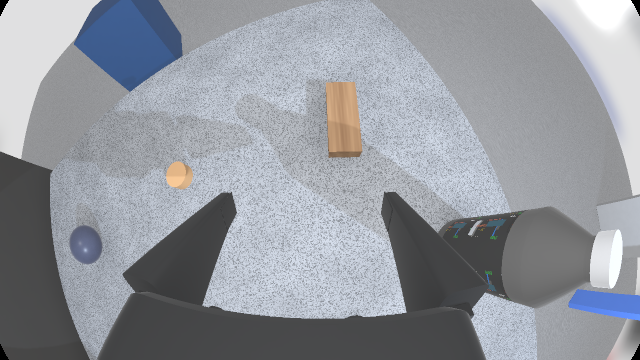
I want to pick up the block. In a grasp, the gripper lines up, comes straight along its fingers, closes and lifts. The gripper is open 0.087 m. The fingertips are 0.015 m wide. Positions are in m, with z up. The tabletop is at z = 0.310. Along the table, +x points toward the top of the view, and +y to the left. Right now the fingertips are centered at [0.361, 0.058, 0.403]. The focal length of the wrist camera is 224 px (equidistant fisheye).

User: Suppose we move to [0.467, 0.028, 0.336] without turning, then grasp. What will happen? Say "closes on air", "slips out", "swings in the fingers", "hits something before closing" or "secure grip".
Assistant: closes on air
